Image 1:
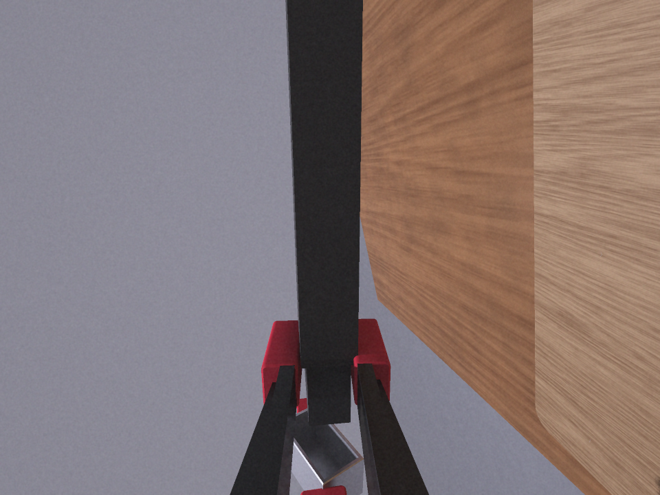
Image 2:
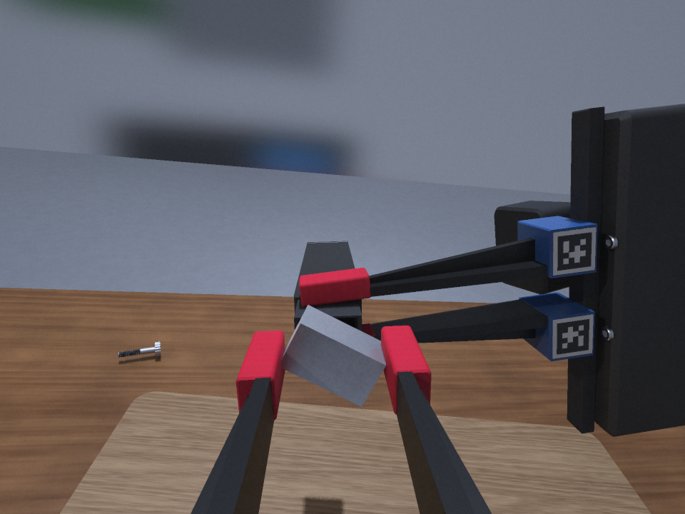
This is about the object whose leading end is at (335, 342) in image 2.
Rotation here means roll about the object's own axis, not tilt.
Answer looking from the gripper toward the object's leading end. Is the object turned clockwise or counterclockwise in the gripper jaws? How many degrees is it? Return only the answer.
clockwise, 28 degrees
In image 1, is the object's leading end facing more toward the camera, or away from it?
toward
